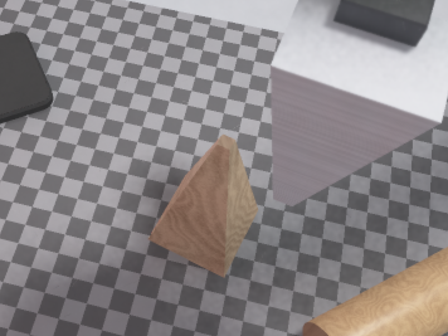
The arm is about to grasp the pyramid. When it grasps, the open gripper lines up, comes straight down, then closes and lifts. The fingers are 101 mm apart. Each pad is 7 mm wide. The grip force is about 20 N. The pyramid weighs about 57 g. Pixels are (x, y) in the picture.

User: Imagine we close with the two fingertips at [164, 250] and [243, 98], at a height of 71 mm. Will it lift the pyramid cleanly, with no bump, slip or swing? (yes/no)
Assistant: yes
